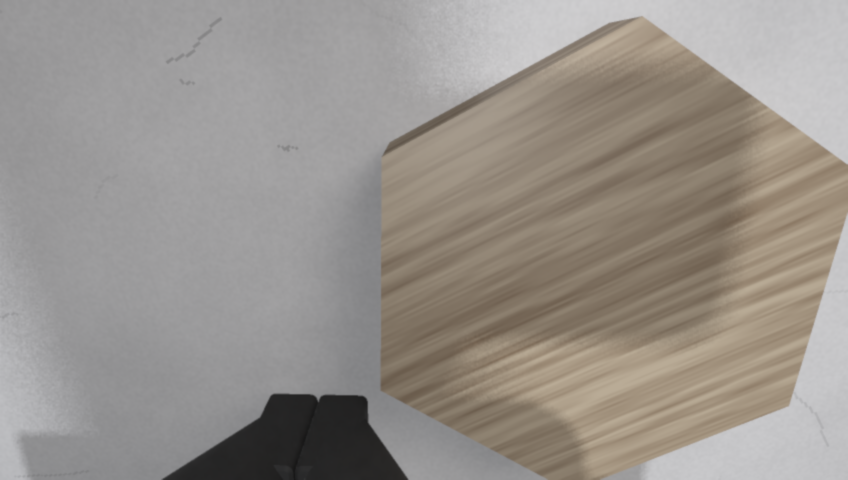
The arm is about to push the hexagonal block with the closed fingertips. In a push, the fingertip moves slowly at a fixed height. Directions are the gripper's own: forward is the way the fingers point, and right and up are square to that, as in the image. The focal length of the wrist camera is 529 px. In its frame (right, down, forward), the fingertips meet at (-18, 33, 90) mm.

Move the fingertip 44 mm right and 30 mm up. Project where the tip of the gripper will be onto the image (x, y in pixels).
(601, 273)

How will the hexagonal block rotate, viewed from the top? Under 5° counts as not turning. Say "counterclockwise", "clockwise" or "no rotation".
no rotation
